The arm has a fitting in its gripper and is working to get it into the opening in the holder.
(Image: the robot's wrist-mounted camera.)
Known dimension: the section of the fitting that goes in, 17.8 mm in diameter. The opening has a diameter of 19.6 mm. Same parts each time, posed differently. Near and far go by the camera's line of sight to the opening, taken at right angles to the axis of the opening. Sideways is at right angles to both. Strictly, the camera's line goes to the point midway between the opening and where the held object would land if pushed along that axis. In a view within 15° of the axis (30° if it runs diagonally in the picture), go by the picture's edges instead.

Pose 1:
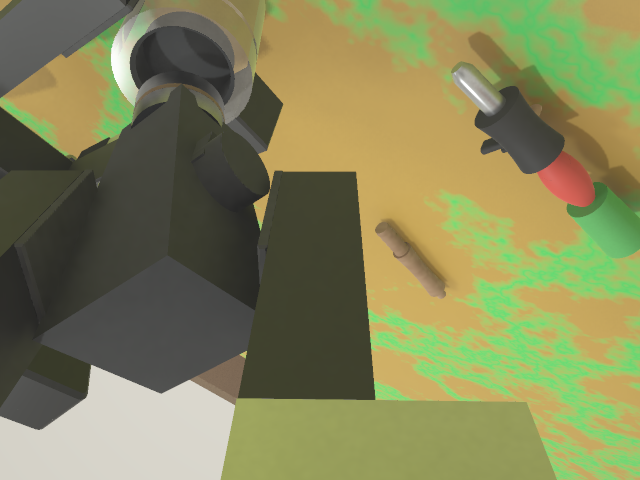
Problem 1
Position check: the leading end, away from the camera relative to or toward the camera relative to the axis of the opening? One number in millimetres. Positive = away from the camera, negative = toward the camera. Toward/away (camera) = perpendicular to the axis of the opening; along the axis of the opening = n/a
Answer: 3.2
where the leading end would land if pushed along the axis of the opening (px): [186, 89]
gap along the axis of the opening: 6.3 mm

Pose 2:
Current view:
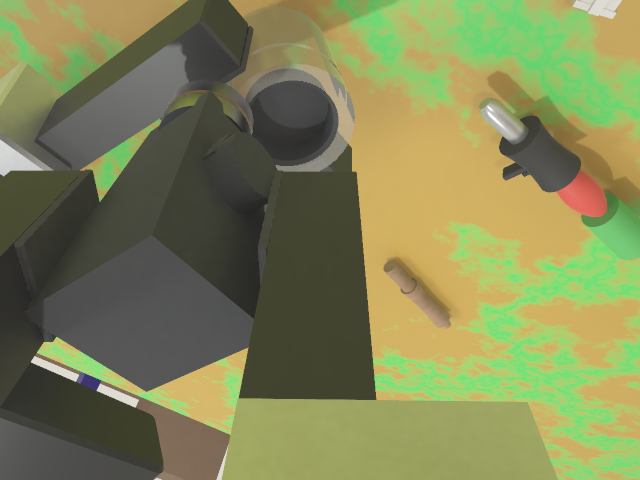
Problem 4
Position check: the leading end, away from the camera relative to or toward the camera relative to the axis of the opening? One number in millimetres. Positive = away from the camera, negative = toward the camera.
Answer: -6.1
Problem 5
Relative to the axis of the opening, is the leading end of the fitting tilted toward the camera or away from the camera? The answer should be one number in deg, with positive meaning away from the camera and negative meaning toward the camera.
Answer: -1
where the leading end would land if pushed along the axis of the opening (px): [211, 110]
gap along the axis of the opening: 2.6 mm

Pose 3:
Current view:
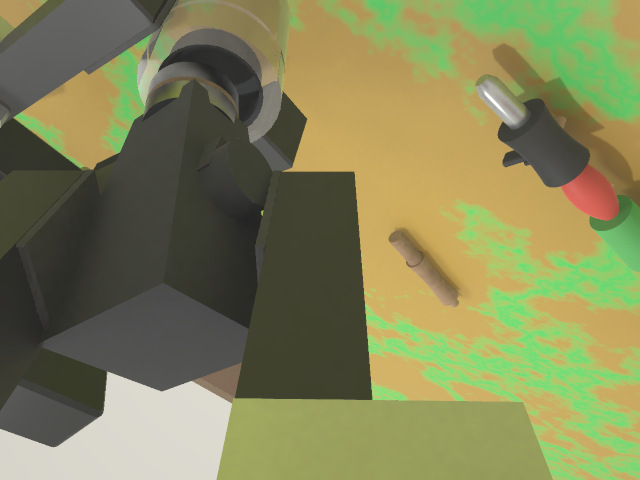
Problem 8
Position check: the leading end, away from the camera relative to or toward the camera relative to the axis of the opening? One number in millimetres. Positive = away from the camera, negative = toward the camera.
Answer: 1.1
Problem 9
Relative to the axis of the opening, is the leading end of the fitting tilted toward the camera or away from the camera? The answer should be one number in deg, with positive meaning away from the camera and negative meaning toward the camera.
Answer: -4
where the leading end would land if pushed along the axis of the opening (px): [195, 93]
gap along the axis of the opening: 1.2 mm

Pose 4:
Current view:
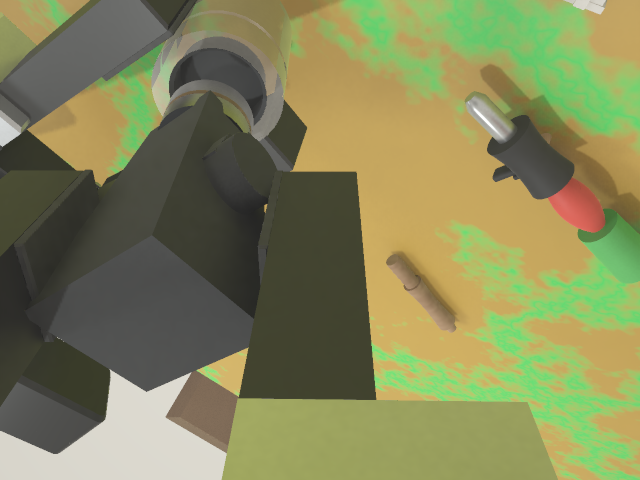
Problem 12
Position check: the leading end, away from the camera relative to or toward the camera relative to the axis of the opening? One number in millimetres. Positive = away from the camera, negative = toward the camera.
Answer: 0.0
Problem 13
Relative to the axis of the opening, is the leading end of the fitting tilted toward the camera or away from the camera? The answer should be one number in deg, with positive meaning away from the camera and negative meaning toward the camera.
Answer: 0
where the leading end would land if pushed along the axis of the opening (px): [218, 94]
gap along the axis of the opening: 9.2 mm

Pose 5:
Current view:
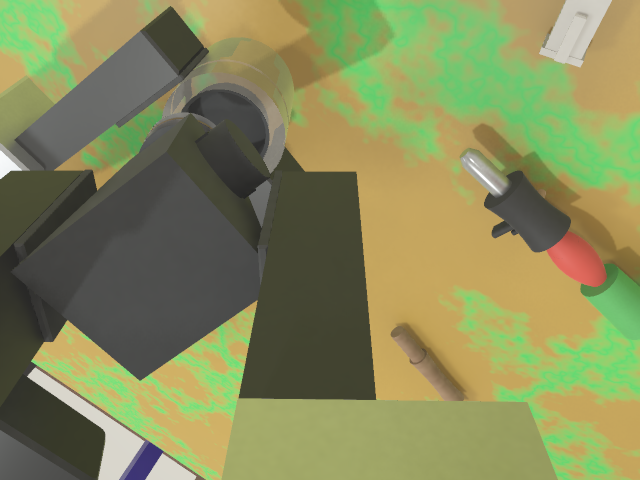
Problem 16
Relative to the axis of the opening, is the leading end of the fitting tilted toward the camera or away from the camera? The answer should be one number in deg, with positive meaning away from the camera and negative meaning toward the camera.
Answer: 10
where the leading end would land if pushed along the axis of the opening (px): [197, 133]
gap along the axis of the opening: 10.8 mm

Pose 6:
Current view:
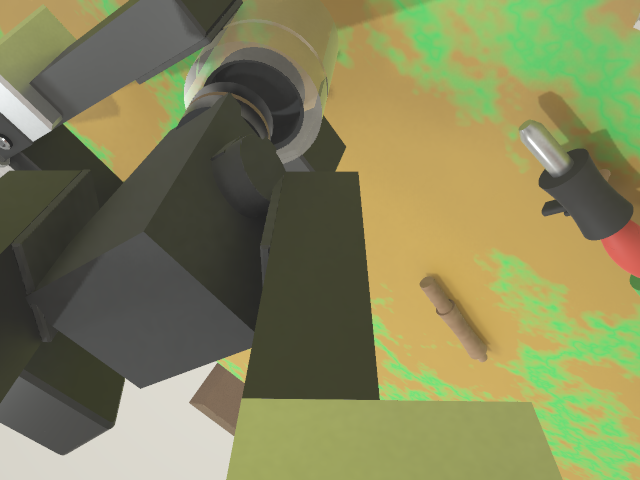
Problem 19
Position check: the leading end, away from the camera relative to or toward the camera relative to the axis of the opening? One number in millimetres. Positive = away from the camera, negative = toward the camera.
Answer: 3.9
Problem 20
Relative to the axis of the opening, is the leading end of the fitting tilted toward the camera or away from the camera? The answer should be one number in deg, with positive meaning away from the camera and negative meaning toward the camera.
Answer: 1
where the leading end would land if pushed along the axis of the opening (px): [233, 117]
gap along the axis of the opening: 0.8 mm
